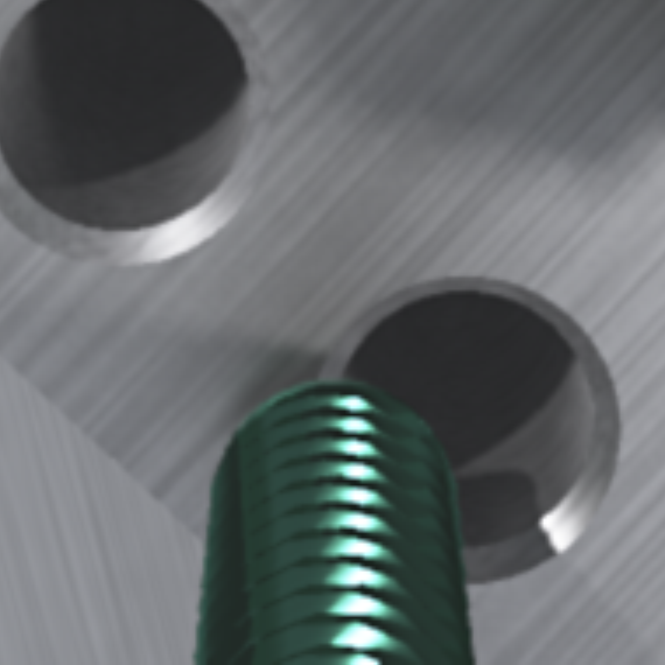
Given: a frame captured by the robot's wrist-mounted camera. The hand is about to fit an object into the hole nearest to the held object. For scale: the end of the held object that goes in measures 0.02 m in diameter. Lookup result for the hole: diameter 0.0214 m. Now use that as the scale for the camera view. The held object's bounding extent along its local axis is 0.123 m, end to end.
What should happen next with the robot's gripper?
Shift the object 11.0 mm right and 3.1 mm towards the camera. Then slide it straight in.

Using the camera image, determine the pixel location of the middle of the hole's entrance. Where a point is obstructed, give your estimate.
(465,430)

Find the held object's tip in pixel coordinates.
(333,494)

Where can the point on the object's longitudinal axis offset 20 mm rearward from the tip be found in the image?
(335,634)

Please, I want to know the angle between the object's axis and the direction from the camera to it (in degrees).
27 degrees

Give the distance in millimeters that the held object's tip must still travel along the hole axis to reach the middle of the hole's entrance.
2.5 mm

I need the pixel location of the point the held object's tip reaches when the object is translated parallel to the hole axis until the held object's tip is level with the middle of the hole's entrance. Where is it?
(333,478)
